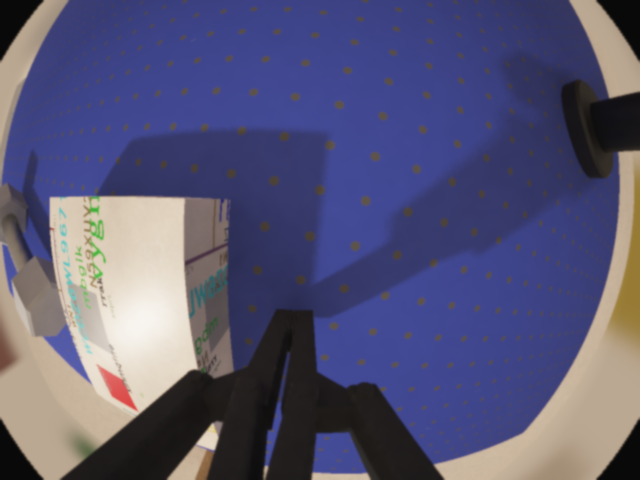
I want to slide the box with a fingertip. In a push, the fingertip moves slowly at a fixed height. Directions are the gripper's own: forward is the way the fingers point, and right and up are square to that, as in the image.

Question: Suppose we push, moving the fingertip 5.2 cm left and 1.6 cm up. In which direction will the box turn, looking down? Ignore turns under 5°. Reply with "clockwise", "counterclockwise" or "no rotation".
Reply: counterclockwise

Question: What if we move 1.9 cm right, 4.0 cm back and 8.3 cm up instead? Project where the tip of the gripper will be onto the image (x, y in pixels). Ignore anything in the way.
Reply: (357, 77)

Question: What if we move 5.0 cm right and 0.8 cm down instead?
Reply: (401, 333)
